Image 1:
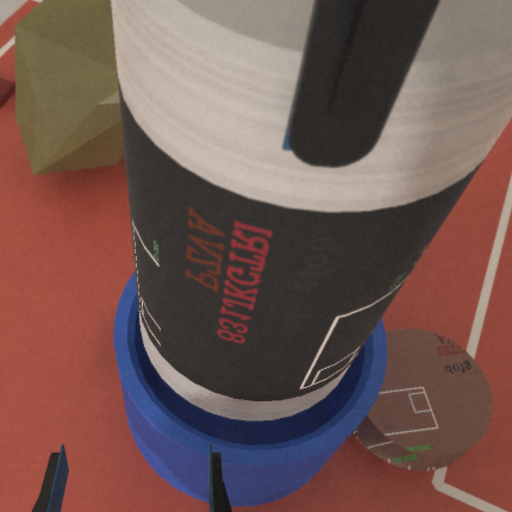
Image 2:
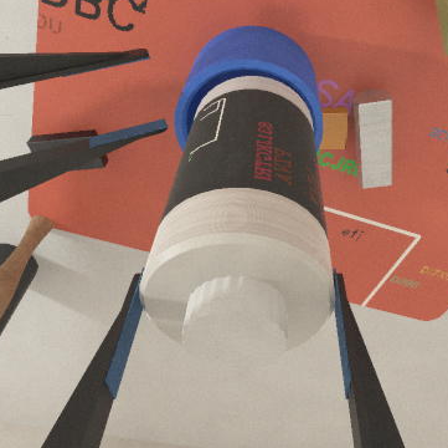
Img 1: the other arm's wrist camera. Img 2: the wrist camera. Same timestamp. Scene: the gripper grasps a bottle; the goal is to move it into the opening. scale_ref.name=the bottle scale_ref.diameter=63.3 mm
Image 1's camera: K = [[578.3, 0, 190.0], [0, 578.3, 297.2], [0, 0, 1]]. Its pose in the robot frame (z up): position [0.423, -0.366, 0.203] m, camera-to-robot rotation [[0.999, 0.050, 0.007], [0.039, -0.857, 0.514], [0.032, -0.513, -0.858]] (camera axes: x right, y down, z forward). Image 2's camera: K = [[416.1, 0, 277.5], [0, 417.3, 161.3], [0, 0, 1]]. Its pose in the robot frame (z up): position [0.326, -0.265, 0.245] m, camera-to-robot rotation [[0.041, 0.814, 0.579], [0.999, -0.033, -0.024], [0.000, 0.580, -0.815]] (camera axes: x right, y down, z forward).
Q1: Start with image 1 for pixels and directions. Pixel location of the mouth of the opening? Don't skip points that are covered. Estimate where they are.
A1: [250, 328]

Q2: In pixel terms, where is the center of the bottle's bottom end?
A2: [247, 320]

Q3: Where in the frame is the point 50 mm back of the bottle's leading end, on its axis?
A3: [273, 212]

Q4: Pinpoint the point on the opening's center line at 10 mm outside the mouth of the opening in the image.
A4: [254, 311]

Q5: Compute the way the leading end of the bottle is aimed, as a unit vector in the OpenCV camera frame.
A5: [-0.03, 0.51, 0.86]

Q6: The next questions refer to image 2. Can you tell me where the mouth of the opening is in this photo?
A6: [249, 130]

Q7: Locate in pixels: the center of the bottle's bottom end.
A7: [253, 129]

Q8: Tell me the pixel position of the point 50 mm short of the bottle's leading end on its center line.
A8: [248, 188]

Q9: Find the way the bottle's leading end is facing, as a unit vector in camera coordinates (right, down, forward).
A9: [0.00, -0.58, 0.81]

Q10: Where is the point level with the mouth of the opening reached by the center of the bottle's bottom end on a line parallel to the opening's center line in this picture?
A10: [253, 129]

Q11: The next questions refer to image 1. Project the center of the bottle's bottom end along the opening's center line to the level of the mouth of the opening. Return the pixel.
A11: [247, 320]

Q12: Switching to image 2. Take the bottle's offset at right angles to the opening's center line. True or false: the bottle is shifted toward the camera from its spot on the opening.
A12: True

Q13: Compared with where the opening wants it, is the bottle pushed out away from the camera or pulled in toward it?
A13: Pulled in

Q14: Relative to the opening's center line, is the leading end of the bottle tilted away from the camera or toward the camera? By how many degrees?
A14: 0°

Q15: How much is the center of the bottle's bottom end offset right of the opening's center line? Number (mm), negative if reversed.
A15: 2
